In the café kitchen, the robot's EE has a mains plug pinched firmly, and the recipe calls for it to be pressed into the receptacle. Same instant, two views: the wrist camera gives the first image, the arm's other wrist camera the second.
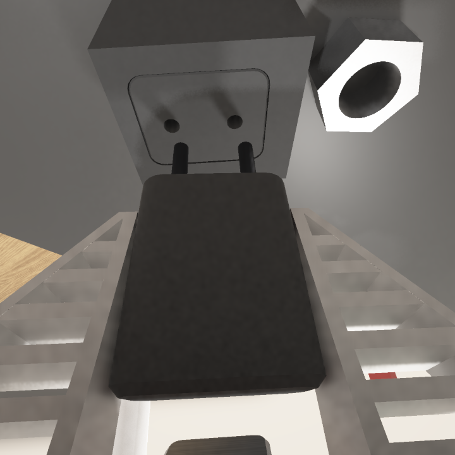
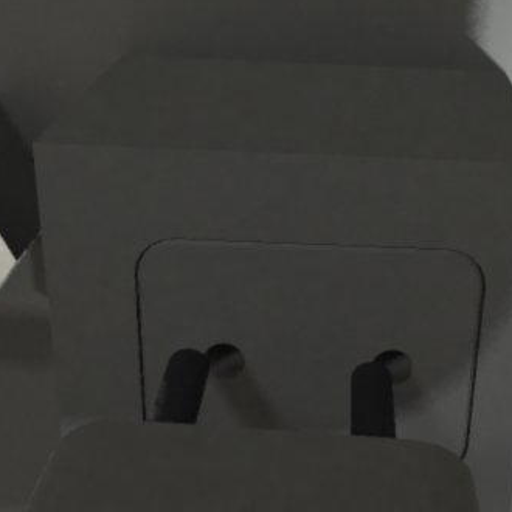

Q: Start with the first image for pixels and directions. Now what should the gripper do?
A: Twist the mains plug 2.9° counterclockwise, as seen from its tail end. Shift the mains plug 2.8 mm left and 3.5 mm toward the camera. Then push it straight in.
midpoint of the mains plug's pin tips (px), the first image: (213, 146)
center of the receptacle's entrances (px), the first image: (203, 124)
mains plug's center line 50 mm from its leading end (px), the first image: (217, 314)
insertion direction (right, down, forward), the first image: [-0.06, -0.82, 0.56]
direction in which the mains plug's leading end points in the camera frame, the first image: [-0.05, -0.82, 0.56]
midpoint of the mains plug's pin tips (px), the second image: (280, 369)
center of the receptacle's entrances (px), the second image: (308, 364)
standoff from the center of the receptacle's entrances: 6.2 mm
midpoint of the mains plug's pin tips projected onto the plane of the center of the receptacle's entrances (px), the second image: (286, 336)
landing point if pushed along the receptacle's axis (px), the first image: (212, 133)

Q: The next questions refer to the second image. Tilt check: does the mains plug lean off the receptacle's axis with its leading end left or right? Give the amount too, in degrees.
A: left, 0.9°

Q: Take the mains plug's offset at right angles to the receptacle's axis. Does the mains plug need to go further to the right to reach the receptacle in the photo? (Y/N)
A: Y

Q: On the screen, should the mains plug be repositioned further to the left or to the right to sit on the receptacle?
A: It should be repositioned further to the right.
